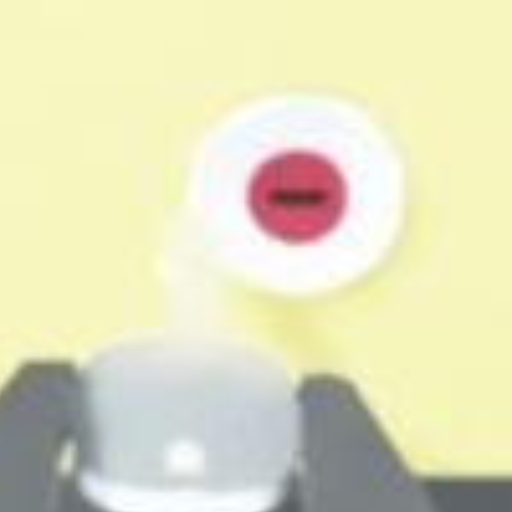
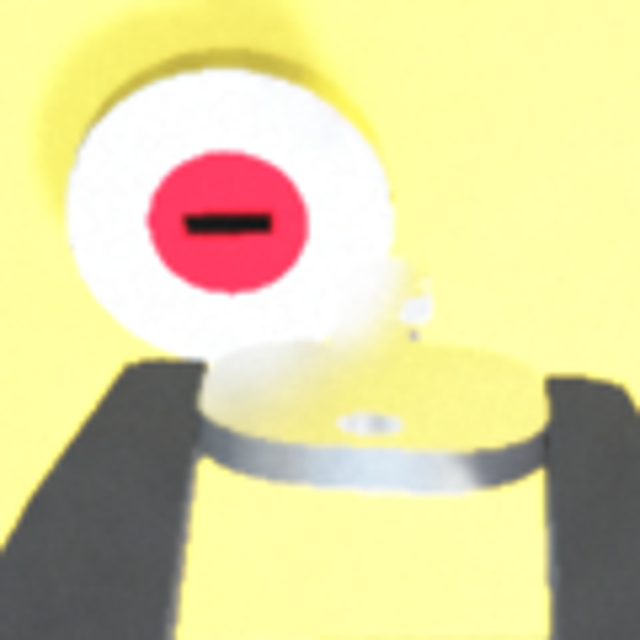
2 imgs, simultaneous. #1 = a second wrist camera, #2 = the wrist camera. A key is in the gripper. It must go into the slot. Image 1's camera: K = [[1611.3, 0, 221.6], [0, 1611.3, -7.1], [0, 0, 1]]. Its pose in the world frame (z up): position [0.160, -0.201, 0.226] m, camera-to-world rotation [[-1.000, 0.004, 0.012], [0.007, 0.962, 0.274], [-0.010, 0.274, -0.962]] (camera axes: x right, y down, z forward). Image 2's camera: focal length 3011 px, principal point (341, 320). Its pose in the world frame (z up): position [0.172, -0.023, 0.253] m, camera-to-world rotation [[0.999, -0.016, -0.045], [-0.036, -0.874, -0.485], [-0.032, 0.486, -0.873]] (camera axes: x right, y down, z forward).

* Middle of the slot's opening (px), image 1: (297, 197)
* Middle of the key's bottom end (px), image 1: (190, 218)
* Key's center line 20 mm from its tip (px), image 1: (187, 334)
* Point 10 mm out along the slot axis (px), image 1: (300, 233)
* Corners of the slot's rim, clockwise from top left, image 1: (267, 189), (327, 189), (327, 205), (267, 206)
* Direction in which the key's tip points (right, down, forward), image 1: [0.00, -0.47, 0.88]
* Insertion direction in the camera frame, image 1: [0.01, -0.27, 0.96]
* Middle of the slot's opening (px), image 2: (228, 223)
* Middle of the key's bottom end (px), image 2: (389, 270)
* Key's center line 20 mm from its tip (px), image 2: (380, 353)
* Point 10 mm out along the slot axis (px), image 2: (219, 286)
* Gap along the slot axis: 7.0 mm
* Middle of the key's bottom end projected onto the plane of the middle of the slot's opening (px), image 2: (391, 227)
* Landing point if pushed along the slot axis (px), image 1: (192, 193)
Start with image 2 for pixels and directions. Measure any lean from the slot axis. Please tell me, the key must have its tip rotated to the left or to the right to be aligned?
To the left.
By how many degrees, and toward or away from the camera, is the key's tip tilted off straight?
12.1 degrees, away from the camera.
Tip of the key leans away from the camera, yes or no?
Yes
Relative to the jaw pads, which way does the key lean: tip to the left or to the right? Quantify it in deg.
1.3° right
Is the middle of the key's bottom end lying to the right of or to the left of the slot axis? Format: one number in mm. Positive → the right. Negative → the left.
12.2
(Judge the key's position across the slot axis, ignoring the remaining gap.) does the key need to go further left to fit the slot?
yes
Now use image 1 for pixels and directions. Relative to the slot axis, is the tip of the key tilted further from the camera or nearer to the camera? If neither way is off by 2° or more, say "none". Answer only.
Nearer
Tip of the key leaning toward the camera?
Yes
